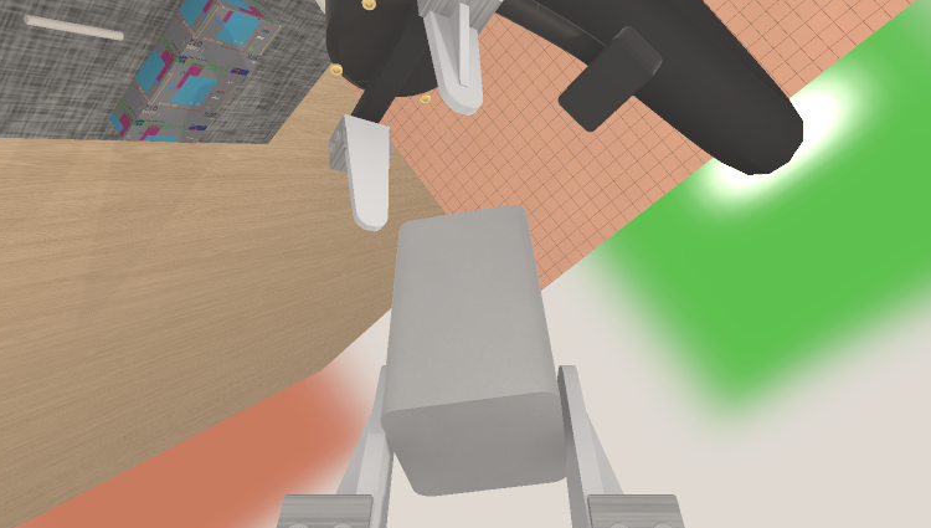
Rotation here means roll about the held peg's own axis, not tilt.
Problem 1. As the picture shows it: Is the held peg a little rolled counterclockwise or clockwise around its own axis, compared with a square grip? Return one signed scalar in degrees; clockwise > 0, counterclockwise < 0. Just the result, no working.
-9
